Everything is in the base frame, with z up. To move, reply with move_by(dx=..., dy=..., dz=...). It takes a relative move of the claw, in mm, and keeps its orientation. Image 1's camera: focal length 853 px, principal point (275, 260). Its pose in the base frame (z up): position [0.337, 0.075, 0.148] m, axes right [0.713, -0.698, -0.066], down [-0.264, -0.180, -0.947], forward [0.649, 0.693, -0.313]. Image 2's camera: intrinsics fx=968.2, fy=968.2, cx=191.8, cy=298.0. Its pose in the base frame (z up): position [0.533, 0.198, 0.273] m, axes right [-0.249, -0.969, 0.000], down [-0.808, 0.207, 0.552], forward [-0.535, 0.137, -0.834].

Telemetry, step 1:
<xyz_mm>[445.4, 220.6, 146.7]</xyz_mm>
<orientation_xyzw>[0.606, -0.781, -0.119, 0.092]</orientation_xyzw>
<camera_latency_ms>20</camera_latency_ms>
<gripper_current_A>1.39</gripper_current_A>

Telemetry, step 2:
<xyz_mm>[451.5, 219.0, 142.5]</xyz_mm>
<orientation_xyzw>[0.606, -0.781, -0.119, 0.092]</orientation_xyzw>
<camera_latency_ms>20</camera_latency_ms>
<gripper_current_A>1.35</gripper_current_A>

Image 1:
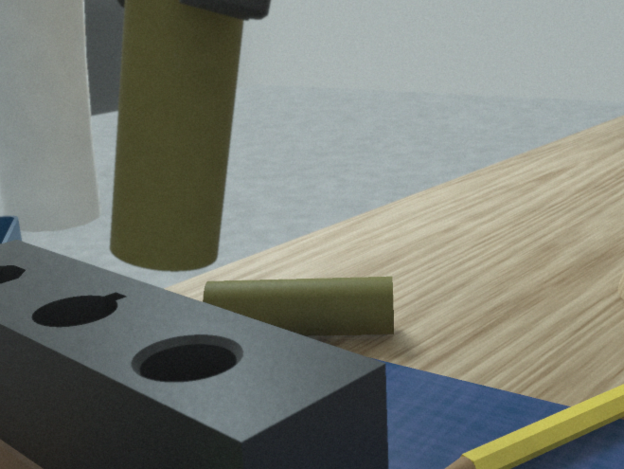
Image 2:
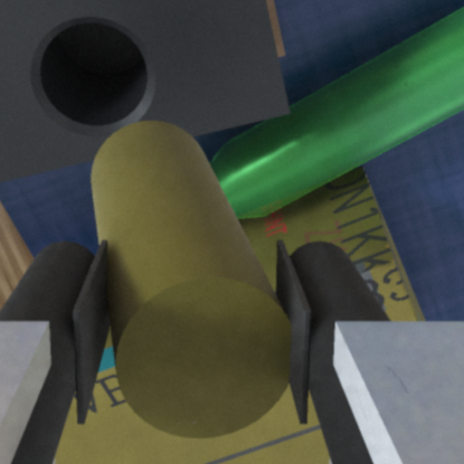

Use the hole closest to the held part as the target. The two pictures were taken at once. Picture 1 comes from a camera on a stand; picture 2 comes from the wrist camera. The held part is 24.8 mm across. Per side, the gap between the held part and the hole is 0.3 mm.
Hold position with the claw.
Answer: move_by(dx=0.0, dy=0.0, dz=0.0)
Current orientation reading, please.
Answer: [0.606, -0.781, -0.119, 0.092]
